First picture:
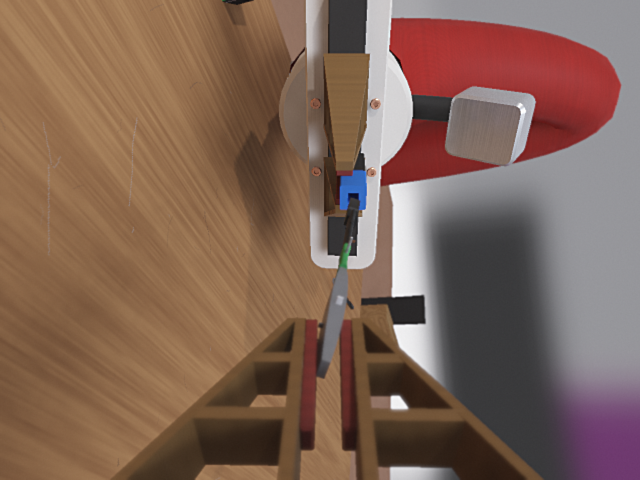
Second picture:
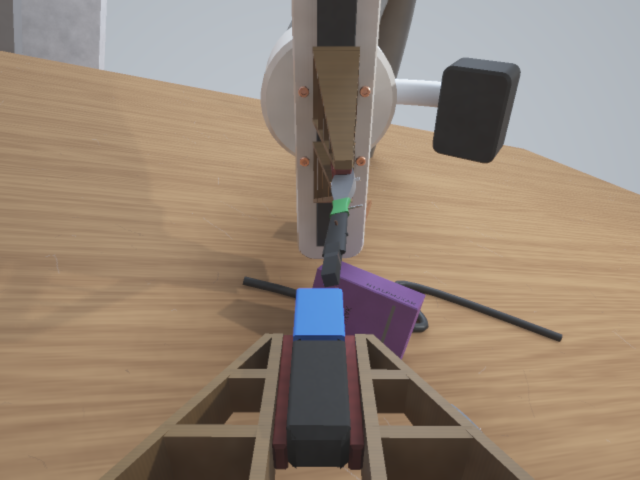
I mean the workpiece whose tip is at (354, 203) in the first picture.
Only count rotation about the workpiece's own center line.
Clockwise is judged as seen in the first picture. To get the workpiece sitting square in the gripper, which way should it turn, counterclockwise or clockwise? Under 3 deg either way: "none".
counterclockwise

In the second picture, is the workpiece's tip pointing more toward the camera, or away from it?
toward
